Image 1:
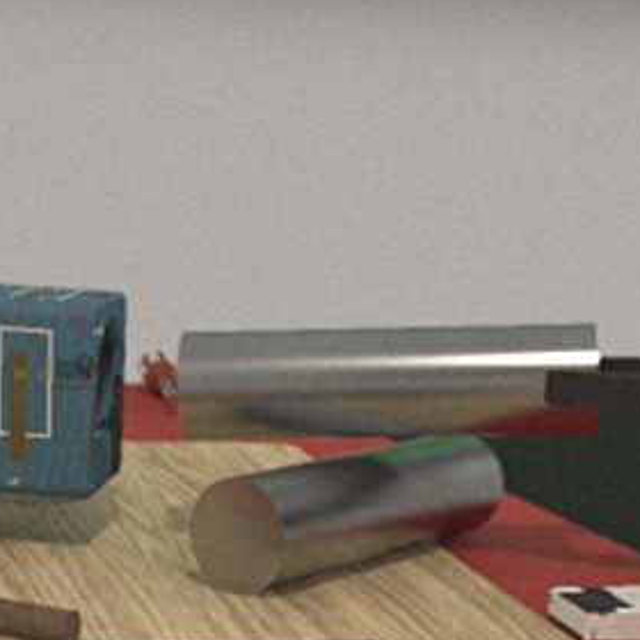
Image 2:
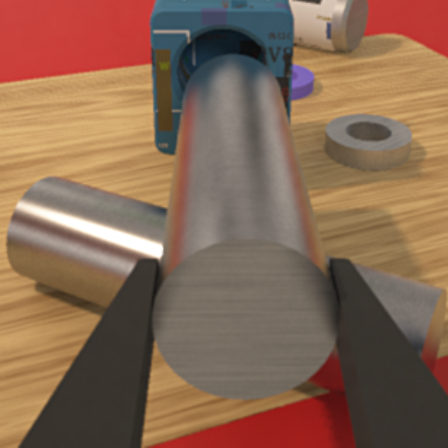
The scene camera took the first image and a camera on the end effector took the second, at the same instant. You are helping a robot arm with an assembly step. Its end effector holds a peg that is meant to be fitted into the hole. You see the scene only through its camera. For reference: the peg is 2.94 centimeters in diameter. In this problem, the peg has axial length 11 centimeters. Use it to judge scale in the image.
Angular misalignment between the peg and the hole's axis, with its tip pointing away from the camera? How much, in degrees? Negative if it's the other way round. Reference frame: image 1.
0.2
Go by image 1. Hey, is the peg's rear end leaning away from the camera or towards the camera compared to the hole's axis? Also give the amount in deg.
0.2° towards
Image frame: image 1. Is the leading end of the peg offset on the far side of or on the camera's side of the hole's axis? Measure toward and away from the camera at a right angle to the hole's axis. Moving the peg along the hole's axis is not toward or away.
far side
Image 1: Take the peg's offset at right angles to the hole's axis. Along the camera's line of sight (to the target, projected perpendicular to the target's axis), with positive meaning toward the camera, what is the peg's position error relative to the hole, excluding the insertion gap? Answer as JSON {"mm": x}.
{"mm": -3.0}
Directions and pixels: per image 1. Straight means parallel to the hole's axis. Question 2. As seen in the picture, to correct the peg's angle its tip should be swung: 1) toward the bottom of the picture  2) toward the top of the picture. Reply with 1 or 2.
2
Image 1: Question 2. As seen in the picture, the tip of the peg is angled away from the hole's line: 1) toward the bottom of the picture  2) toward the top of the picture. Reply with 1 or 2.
1
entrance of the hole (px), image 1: [109, 379]
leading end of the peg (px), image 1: [186, 386]
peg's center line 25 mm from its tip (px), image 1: [277, 384]
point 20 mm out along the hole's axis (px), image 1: [182, 384]
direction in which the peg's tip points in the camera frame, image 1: [-1.00, 0.01, 0.08]
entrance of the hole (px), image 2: [222, 74]
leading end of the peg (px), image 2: [232, 102]
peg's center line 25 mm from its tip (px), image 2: [234, 131]
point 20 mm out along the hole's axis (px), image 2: [222, 99]
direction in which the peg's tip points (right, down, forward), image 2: [-0.01, -0.32, 0.95]
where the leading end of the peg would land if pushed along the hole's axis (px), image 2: [232, 77]
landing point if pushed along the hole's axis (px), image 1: [111, 381]
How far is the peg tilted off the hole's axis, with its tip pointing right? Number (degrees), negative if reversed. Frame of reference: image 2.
-0.6
